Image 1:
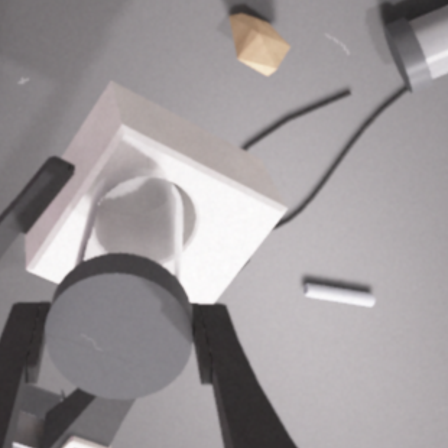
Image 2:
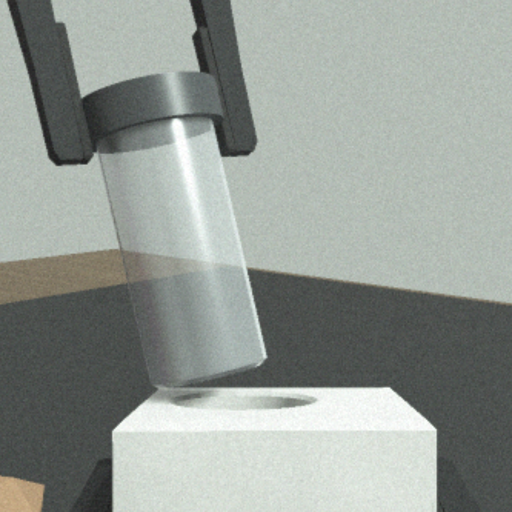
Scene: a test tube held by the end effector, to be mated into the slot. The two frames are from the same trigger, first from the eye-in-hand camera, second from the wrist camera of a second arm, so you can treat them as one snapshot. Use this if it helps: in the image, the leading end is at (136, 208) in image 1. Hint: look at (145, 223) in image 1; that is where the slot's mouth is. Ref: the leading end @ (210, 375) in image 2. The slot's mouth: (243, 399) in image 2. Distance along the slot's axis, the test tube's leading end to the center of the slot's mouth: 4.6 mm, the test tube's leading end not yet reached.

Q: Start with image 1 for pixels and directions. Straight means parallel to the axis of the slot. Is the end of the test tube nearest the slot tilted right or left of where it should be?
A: right
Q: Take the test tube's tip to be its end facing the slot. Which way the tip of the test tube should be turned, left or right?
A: It should be turned to the left.
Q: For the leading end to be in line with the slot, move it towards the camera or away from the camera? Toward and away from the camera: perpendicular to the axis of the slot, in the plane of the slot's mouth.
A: Away
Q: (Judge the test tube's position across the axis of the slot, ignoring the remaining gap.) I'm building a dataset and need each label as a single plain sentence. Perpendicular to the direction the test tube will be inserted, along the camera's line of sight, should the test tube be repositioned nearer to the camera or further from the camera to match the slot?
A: It should be repositioned further from the camera.
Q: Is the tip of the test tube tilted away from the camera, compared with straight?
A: Yes
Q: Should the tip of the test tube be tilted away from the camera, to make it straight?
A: No
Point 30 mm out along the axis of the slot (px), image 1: (162, 289)
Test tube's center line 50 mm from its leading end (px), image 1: (122, 309)
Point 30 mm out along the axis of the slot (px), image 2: (242, 254)
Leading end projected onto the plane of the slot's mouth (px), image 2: (210, 396)
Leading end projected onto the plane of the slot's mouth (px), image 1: (134, 199)
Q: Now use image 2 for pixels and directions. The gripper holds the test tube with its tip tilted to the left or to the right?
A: The tip is tilted to the right.
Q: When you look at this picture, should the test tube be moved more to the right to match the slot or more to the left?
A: right
